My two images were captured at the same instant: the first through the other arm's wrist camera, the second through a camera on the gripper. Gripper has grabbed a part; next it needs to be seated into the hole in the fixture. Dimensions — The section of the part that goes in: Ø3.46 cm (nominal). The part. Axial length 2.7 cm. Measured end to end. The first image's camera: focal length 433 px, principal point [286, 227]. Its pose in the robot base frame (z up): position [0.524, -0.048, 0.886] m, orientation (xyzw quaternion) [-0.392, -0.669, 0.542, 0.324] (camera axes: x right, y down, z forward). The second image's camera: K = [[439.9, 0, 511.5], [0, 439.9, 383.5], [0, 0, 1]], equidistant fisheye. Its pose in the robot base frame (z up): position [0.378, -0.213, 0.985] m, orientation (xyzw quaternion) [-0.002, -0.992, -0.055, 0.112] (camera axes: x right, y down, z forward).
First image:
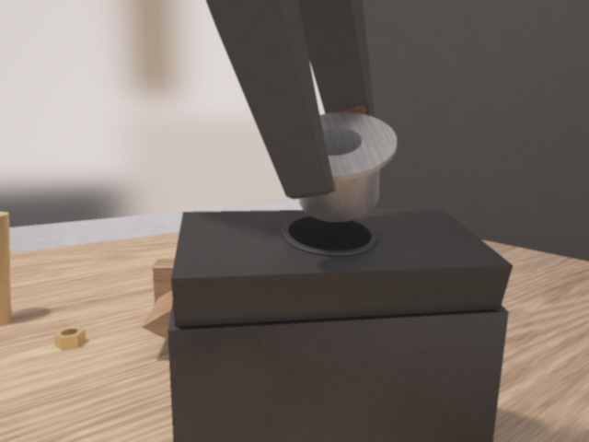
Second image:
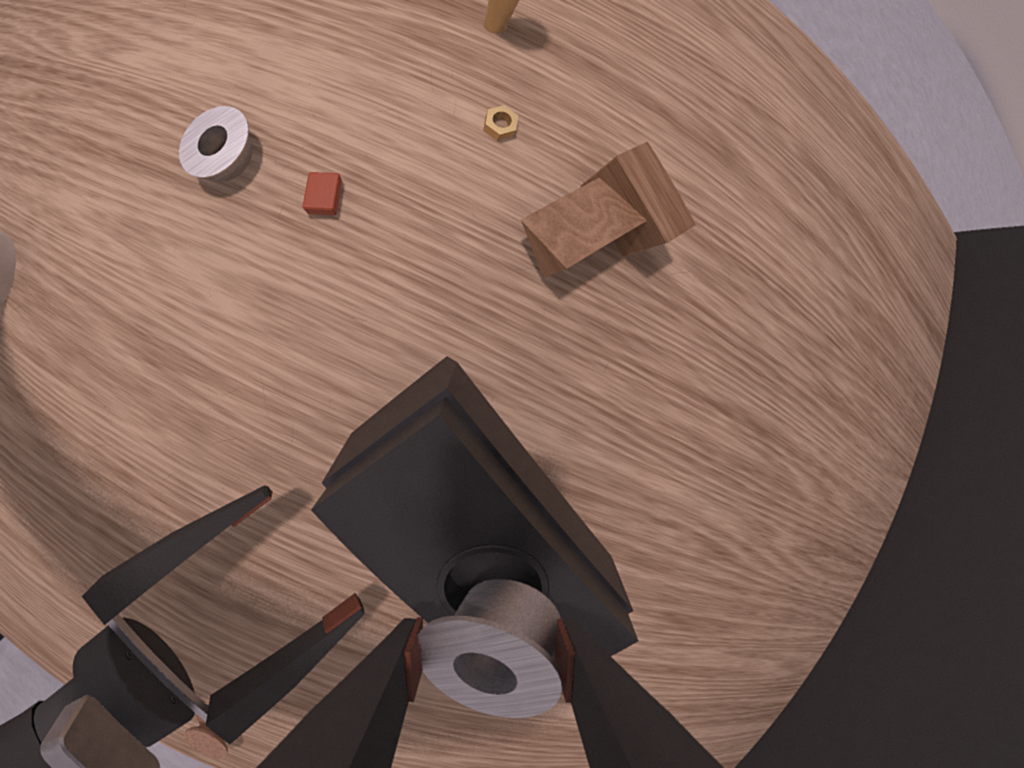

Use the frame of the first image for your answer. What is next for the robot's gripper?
Tilt the part's rear end 6 deg right and 19 deg farther from the camera, pivoting on its leading end. Shift the part 2.1 mm left and 6.1 mm closer to the camera. Then slide it straight in.
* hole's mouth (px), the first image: [329, 231]
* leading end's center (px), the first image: [338, 195]
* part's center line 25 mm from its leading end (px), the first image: [336, 146]
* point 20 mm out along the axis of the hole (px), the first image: [333, 188]
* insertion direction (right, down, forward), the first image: [-0.04, 0.91, 0.41]
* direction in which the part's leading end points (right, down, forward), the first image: [0.11, 0.74, 0.67]
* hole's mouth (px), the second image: [492, 590]
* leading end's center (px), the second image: [512, 617]
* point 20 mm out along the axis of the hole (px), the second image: [493, 628]
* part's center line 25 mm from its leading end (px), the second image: [487, 669]
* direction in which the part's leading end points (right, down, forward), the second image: [0.30, -0.24, 0.92]
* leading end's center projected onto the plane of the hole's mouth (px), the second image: [510, 590]
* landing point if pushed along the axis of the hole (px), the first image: [335, 226]
